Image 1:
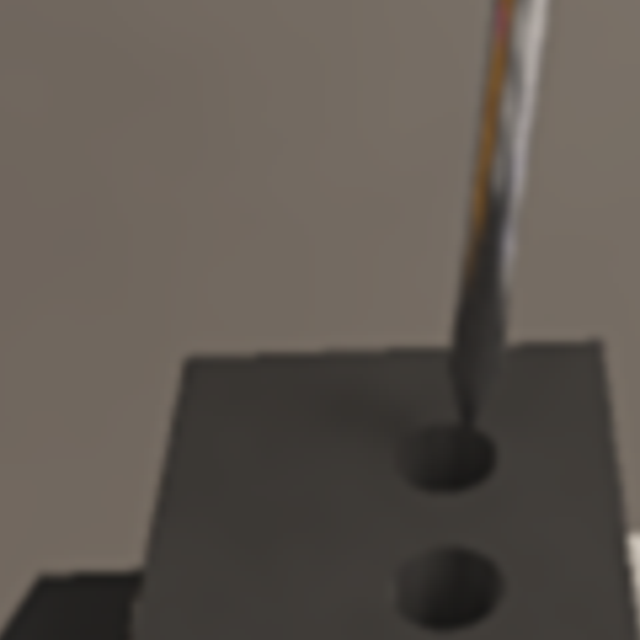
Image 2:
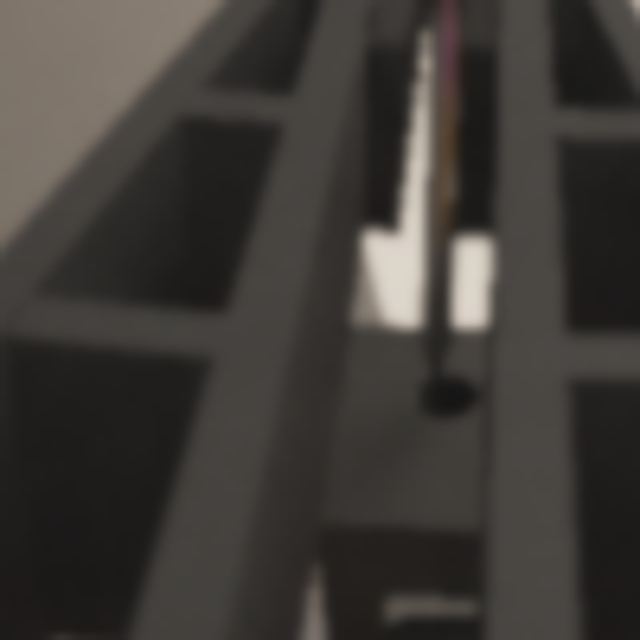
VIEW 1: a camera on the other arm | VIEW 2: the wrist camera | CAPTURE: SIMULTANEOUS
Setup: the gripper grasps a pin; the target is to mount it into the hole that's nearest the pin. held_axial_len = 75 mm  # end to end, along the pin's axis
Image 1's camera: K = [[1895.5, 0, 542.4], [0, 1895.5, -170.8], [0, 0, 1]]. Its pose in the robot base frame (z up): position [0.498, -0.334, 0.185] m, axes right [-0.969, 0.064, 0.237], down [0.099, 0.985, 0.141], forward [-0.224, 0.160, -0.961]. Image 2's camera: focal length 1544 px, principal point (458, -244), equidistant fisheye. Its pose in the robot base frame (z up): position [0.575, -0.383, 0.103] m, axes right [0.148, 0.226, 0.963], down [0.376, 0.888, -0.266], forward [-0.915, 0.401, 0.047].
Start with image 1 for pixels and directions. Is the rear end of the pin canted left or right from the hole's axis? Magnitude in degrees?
7° right
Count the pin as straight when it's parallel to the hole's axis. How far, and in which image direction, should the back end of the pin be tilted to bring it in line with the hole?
7° to the left
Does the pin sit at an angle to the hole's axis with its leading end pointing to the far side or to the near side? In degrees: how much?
2° to the far side
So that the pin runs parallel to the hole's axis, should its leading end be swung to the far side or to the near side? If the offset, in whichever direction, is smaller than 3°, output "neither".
neither
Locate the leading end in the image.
(466, 430)
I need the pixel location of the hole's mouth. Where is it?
(446, 457)
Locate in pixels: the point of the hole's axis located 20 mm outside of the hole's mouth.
(434, 122)
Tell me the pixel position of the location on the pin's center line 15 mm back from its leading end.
(497, 191)
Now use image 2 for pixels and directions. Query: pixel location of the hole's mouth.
(446, 396)
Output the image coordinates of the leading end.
(435, 379)
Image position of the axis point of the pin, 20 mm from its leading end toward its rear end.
(442, 181)
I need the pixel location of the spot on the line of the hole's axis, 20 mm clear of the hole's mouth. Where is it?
(443, 216)
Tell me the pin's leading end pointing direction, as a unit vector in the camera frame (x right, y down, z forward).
[-0.03, 0.96, 0.26]
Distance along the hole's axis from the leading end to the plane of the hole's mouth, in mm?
0.9 mm
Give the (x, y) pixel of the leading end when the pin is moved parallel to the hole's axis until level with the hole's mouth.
(435, 386)
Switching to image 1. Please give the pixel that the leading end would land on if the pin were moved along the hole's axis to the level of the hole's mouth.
(466, 443)
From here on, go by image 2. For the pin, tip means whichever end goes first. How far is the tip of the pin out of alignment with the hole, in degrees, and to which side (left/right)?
3 degrees, left
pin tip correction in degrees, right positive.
3
